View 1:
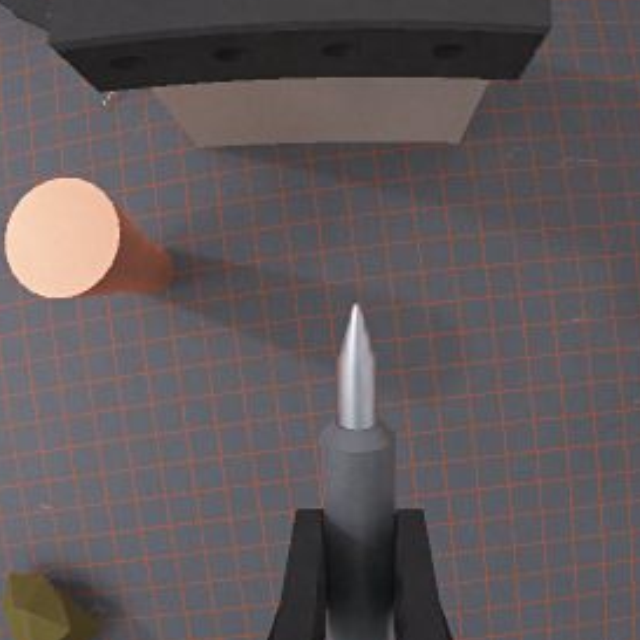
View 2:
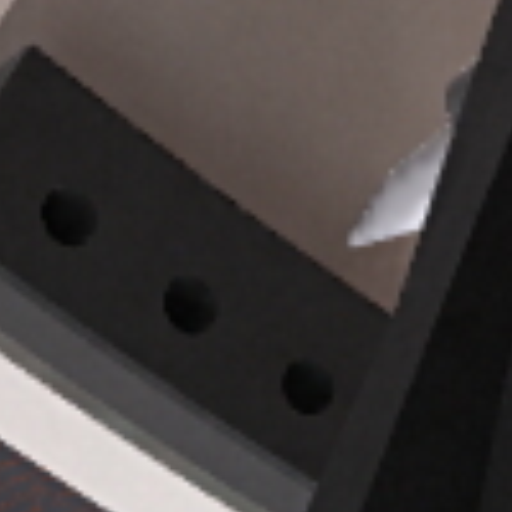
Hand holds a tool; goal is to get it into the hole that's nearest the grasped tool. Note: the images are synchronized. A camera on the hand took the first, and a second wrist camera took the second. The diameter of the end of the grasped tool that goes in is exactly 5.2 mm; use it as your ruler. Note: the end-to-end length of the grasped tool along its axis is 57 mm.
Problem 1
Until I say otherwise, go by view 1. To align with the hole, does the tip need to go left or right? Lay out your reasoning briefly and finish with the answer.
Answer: Tip at (356, 304), hole at (342, 50)
Gap along the axis ≈ 34.0 mm
Pushed straight in, it lands at (353, 47)
Its miss has a component of 10.6 px right
Scale that way ≈ 7.82 px/mm
Offset = 10.6 / 7.82 = 1.4 mm
So: left
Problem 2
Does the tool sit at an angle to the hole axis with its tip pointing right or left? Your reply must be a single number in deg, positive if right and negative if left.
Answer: 0
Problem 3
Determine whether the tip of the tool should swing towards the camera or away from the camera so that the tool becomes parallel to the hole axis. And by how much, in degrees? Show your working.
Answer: If it were straight, the tool would be seen about 87° from end-on
It's seen about 107° from end-on
Its rear end leans 107 - 87 = 20° away from the camera, so its tip points towards the camera
So: 20 degrees away
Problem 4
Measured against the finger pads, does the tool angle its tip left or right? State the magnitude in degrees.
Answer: 0 degrees
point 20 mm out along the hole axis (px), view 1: (344, 196)
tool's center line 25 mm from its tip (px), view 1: (359, 480)
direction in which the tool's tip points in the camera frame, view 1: [-0.02, -0.85, -0.52]
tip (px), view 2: (351, 243)
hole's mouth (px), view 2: (190, 305)
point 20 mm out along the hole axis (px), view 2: (288, 271)
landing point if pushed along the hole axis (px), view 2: (173, 306)
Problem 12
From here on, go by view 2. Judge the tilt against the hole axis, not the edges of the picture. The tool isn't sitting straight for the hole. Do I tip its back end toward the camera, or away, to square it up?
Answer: Toward
